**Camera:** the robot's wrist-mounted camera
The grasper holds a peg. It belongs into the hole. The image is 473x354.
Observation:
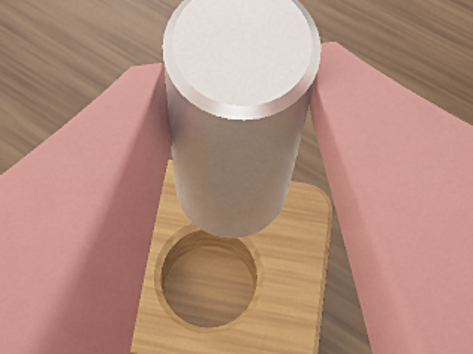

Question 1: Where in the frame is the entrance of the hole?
(209, 274)

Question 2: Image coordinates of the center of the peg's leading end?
(231, 183)

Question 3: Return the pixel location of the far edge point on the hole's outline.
(211, 226)

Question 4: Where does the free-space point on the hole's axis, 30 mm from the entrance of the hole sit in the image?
(209, 242)

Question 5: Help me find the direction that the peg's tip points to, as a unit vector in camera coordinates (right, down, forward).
[-0.03, 0.54, 0.84]

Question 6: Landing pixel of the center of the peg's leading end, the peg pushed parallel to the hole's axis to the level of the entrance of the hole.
(226, 261)

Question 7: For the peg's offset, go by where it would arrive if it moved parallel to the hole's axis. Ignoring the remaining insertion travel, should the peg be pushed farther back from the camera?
No.

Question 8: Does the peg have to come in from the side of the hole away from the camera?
Yes

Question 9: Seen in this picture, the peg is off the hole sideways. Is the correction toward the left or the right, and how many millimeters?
Toward the left, 4.6 mm

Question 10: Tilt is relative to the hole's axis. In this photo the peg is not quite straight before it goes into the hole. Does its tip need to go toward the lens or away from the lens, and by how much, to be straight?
Toward the lens, 2°

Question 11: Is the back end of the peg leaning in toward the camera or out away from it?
toward
